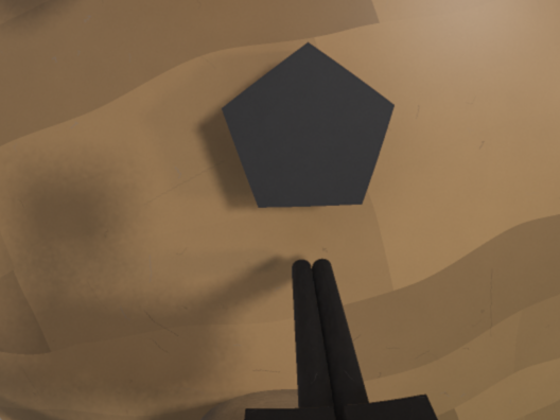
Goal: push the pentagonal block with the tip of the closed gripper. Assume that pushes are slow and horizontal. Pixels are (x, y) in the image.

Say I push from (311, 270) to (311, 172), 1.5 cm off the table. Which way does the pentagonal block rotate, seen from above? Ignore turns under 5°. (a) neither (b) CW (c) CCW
a

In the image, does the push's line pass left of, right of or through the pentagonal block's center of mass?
Through it

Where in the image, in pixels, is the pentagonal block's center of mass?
(307, 131)

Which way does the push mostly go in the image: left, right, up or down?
up
